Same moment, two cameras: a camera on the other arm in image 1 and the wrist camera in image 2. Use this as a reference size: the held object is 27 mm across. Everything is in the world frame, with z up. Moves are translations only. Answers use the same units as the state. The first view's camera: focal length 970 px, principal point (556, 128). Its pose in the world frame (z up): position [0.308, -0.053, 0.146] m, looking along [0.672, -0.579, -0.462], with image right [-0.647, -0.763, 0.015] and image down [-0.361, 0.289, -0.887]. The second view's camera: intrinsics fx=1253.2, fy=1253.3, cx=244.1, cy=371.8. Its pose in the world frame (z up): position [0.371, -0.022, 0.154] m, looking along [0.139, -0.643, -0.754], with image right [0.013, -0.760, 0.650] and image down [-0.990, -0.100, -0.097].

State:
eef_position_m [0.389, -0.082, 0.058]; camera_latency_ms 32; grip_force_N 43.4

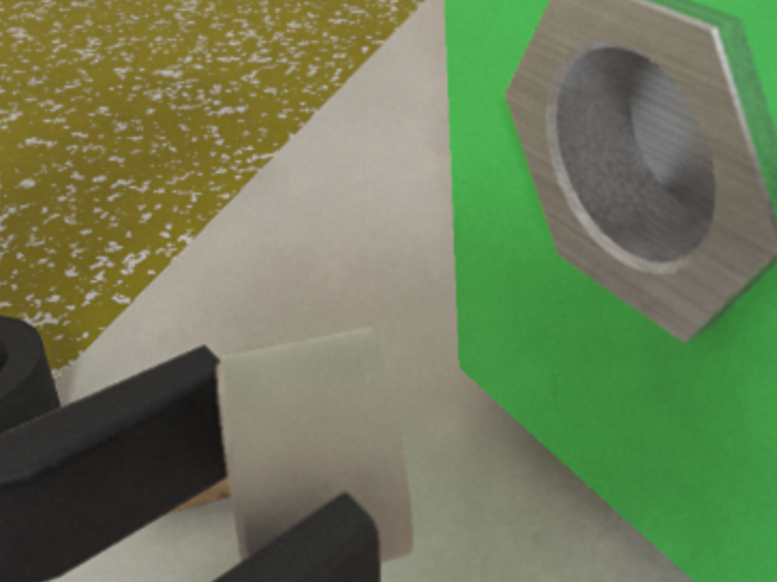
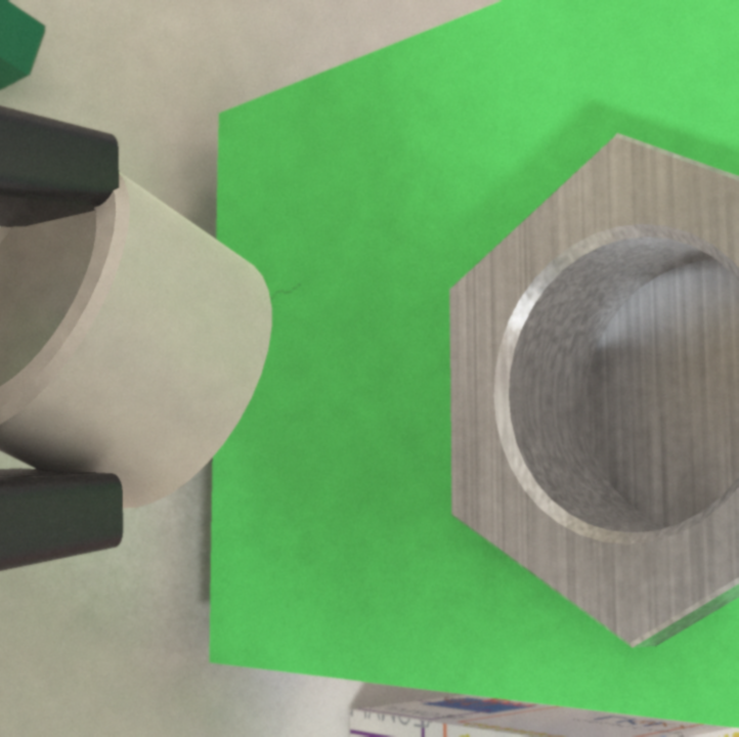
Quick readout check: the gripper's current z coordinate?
0.058 m
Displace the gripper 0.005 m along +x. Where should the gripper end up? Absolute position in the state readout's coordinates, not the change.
[0.394, -0.082, 0.058]
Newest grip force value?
43.4 N
